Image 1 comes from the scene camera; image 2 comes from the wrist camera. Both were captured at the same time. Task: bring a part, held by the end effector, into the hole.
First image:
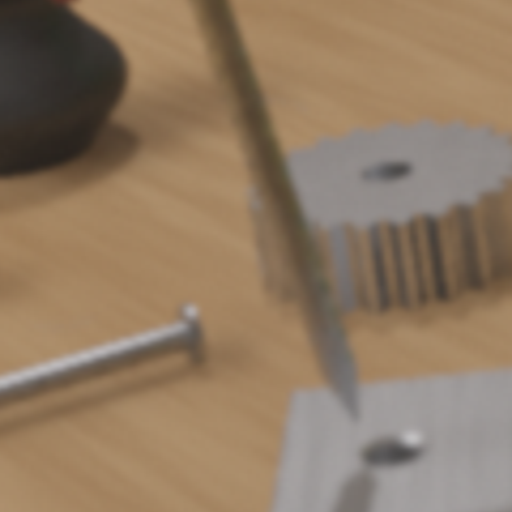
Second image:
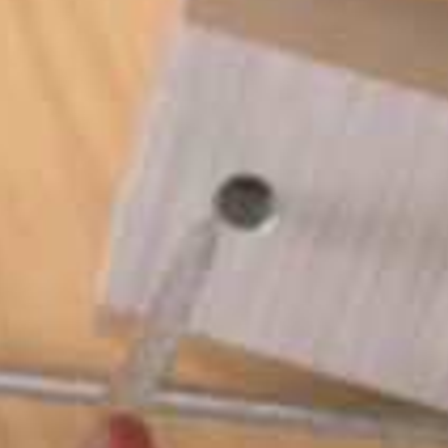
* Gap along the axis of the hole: 3 mm
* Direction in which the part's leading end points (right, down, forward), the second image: [0.28, -0.26, 0.92]
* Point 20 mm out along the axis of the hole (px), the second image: (240, 314)
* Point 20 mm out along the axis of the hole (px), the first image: (359, 235)
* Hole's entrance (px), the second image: (246, 205)
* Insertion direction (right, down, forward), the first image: [0.15, 0.95, 0.27]
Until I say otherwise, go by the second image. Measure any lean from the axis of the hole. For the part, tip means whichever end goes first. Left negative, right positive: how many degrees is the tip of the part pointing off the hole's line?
9.4°
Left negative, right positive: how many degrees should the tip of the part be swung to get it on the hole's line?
-9.4°
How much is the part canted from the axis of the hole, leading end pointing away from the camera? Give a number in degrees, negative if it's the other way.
-0.5
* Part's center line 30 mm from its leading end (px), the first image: (247, 108)
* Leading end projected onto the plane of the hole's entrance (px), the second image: (215, 200)
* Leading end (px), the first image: (356, 420)
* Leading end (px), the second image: (213, 217)
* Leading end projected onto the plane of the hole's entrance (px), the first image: (362, 456)
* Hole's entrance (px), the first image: (393, 450)
